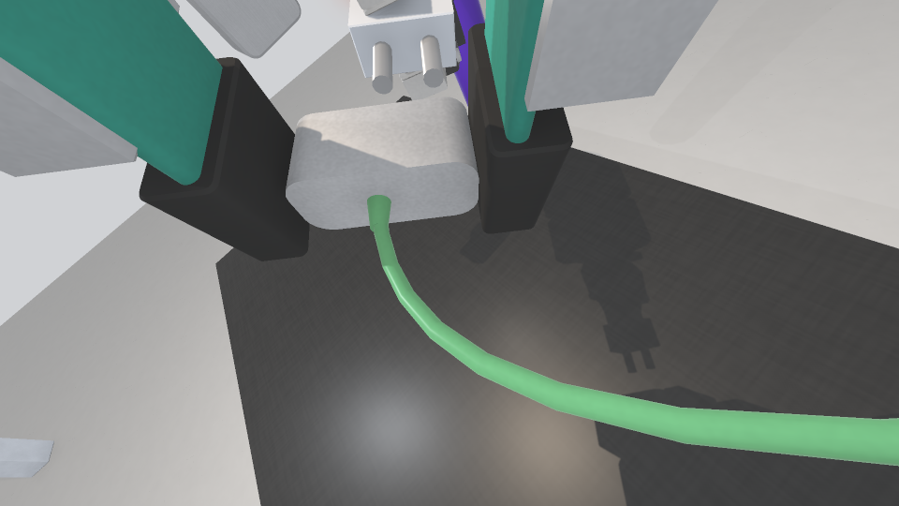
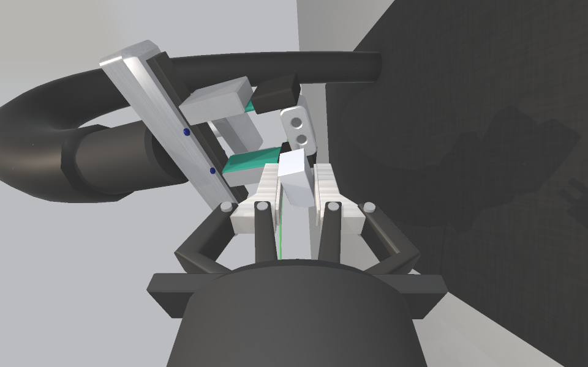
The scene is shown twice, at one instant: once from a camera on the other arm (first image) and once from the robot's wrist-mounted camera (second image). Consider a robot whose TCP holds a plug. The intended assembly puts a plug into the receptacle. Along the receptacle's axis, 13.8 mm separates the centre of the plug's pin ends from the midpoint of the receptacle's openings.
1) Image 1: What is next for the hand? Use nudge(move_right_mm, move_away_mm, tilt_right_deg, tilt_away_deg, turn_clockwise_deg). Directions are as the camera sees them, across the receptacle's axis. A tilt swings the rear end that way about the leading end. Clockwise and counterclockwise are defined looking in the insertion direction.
nudge(-6.7, 3.9, 0, 0, 0)
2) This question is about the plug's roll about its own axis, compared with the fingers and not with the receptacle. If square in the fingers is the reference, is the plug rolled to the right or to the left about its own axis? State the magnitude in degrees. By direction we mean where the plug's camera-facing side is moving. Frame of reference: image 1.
16.2 deg right
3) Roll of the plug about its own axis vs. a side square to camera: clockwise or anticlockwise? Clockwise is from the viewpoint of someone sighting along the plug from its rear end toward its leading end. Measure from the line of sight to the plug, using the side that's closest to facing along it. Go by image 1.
Clockwise
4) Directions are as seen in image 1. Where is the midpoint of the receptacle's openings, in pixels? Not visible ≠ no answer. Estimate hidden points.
(379, 136)
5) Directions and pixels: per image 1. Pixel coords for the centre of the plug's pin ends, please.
(408, 81)
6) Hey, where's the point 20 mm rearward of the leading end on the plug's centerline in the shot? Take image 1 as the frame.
(405, 32)
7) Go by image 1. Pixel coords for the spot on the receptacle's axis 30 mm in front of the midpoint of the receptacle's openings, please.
(379, 54)
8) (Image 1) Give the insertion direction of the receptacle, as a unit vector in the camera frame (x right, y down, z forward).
[0.10, 0.89, -0.45]
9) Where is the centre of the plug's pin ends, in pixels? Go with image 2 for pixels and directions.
(298, 155)
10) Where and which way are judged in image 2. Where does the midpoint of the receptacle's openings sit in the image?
(299, 131)
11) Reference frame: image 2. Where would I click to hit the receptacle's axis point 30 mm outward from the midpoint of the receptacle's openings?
(299, 160)
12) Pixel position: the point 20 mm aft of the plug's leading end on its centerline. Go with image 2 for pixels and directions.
(298, 176)
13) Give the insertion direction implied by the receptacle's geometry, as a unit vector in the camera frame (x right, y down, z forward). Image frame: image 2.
[0.00, -0.66, 0.75]
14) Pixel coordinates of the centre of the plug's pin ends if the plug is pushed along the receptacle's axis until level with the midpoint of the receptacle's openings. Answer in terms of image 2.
(298, 142)
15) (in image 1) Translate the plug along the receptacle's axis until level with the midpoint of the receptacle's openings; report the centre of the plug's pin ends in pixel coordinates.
(410, 123)
